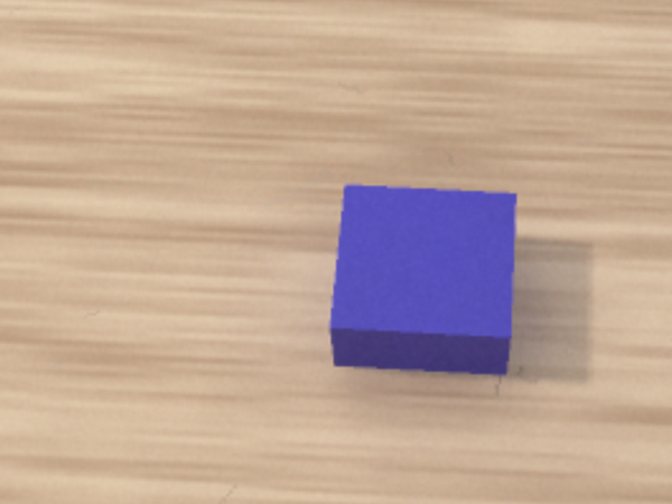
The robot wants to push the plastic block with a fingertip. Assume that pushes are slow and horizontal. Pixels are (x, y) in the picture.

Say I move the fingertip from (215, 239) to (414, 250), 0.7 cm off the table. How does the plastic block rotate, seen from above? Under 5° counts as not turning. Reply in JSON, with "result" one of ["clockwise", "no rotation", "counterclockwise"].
{"result": "clockwise"}
